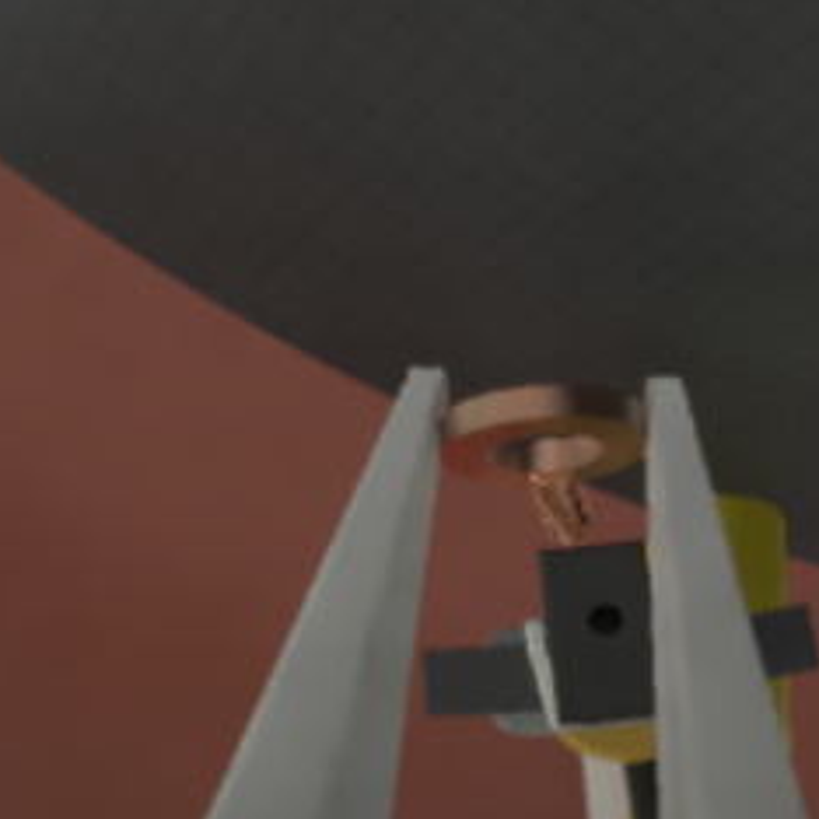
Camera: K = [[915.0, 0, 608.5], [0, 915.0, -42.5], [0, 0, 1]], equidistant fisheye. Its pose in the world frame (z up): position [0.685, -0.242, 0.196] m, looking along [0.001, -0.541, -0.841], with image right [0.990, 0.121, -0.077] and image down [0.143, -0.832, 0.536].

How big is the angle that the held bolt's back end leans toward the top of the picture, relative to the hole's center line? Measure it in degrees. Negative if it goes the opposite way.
0
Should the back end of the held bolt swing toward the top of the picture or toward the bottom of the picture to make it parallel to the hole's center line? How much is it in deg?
0°
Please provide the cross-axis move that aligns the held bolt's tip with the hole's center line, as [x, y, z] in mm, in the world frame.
[5.3, 0.0, 4.5]
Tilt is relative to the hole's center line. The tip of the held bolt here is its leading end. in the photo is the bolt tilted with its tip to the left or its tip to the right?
right
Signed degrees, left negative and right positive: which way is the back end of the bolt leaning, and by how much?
-2°
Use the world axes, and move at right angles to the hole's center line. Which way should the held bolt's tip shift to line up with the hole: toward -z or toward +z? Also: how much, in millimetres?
+z, 4.5 mm
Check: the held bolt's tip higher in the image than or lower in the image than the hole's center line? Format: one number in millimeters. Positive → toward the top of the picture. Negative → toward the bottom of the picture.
5.0
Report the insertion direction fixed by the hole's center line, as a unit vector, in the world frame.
[0.11, -0.99, -0.12]
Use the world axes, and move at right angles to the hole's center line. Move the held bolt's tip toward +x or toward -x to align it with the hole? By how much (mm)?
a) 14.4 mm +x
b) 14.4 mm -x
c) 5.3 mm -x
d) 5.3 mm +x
d
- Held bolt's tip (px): (569, 526)
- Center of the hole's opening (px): (605, 619)
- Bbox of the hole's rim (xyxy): [588, 603, 623, 635]
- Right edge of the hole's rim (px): (623, 619)
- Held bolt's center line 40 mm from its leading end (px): (541, 431)
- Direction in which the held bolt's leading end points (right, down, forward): [0.04, 0.77, 0.64]
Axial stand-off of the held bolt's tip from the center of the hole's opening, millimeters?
Hard to tell when looking along the axis: roughly 43 to 63 mm. A side view would help.
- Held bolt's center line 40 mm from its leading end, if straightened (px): (555, 429)
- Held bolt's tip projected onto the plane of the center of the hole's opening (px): (580, 595)
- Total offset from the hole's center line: 6.9 mm
